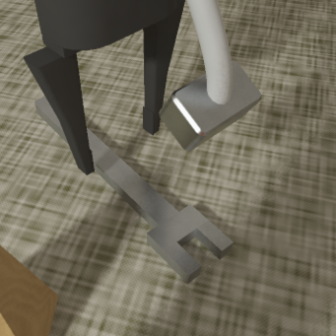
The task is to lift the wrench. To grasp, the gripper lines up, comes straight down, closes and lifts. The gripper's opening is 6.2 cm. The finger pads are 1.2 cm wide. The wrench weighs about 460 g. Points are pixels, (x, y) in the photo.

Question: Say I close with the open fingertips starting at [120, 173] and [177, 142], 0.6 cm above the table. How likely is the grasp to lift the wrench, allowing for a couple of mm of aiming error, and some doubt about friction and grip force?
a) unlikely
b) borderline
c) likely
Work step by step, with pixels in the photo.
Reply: Way in: a finger hits the wrench at [116, 165].
Answer: a
